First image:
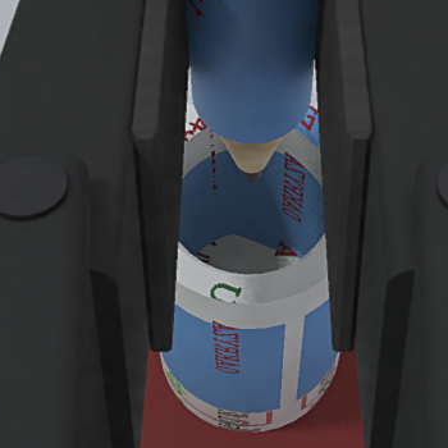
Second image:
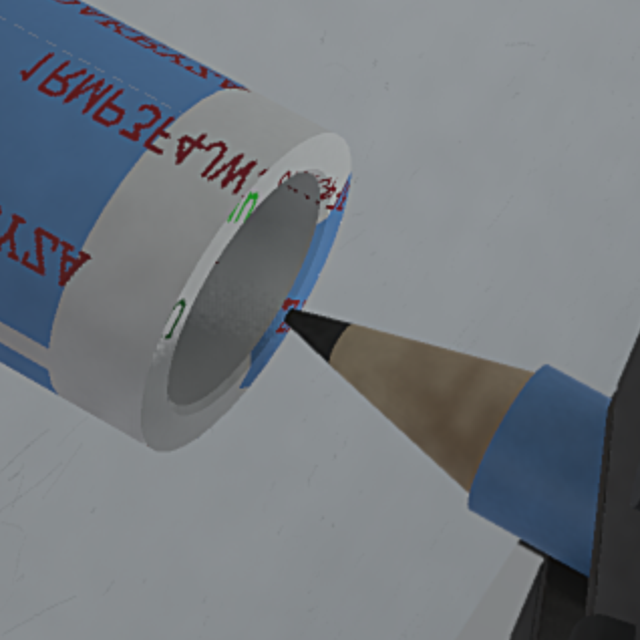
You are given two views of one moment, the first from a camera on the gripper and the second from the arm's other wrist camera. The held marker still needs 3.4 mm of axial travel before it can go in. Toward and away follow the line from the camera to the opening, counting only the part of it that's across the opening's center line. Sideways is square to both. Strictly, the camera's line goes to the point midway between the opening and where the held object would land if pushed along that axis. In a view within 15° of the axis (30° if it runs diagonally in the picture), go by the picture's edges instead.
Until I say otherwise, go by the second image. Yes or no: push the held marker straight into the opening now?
Yes. It's lined up and straight, so push it straight in.
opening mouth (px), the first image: (248, 191)
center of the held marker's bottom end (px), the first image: (251, 178)
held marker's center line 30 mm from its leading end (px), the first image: (252, 32)
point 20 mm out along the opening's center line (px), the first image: (248, 104)
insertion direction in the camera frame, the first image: [0.00, 0.54, 0.84]
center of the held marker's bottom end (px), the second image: (288, 315)
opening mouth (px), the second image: (252, 291)
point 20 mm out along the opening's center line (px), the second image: (478, 414)
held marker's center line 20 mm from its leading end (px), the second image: (515, 440)
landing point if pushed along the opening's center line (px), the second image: (251, 294)
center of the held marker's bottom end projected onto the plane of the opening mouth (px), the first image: (251, 191)
